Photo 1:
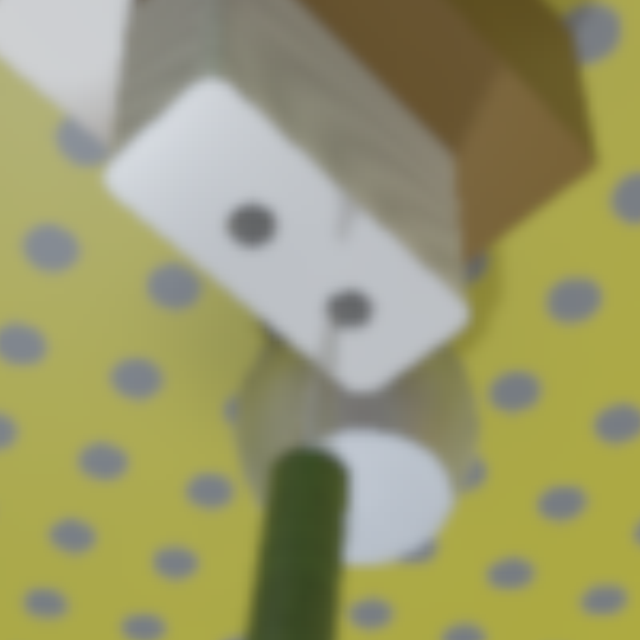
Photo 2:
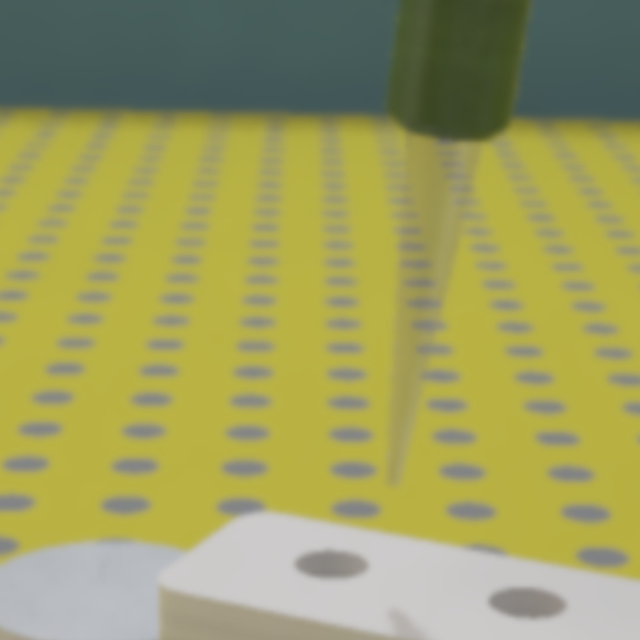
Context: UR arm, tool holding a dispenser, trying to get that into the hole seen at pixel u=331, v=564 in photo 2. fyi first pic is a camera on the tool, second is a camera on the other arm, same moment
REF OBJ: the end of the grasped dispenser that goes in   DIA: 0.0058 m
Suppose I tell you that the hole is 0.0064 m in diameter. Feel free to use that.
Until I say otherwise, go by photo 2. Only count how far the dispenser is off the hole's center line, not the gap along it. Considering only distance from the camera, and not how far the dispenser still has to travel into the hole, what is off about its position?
It is too close to the camera

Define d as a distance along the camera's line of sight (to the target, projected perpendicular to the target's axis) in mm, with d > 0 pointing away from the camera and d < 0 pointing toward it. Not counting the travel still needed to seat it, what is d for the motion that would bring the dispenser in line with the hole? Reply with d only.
4.2

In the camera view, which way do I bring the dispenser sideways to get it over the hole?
To the left

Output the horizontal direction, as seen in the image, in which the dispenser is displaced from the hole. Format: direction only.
right

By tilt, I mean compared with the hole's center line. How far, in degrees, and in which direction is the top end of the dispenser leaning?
6° to the right

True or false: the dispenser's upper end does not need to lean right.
true

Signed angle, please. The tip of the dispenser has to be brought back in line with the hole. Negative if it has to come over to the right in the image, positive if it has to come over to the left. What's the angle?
-6°
